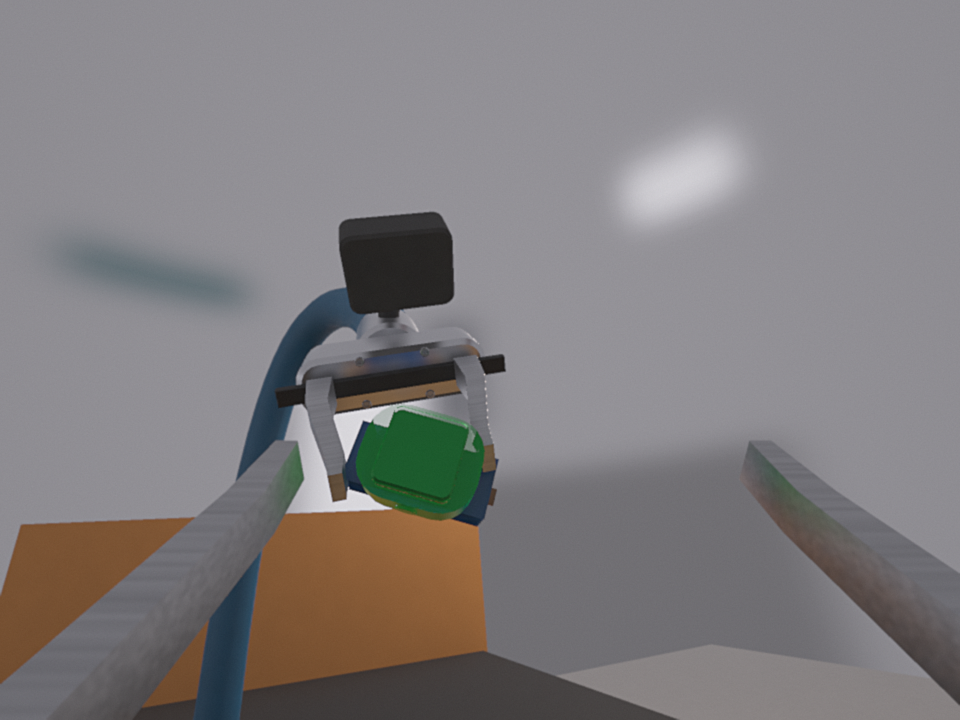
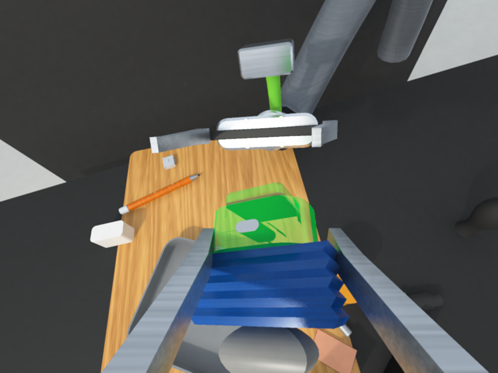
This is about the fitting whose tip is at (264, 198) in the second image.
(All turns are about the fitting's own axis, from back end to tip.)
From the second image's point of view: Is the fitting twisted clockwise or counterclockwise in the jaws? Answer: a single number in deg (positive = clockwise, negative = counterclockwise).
-27.3
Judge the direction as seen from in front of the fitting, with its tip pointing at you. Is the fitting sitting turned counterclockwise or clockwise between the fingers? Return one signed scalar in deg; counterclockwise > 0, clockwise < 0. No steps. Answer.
-27.3
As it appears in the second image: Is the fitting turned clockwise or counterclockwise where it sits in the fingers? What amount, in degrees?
27.3° counterclockwise
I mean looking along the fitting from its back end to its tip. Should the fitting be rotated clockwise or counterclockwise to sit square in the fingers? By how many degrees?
27.3° clockwise
